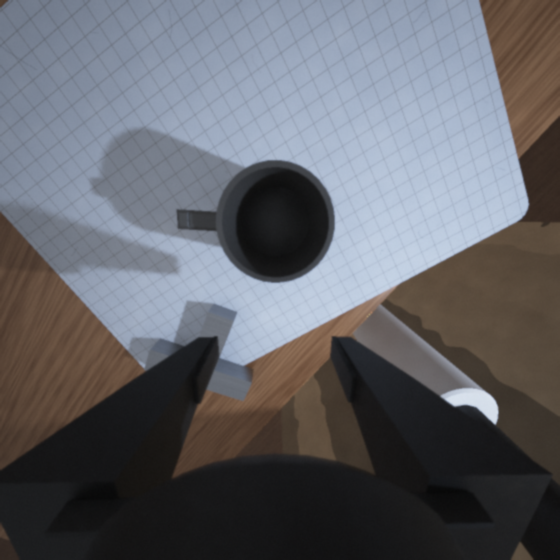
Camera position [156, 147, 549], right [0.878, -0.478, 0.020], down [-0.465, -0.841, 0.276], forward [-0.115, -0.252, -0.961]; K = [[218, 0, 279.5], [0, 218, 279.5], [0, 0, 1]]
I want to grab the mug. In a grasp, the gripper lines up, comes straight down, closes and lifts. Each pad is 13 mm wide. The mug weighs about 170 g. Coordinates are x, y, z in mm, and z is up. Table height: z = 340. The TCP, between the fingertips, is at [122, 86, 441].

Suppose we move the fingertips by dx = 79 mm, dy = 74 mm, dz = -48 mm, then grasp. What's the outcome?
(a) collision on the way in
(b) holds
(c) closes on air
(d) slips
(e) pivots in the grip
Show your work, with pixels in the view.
Open fingertips: [277, 163] and [374, 164]
Their height above the table: 54 mm
Way in: a finger hits the mug at [277, 160].
Answer: a
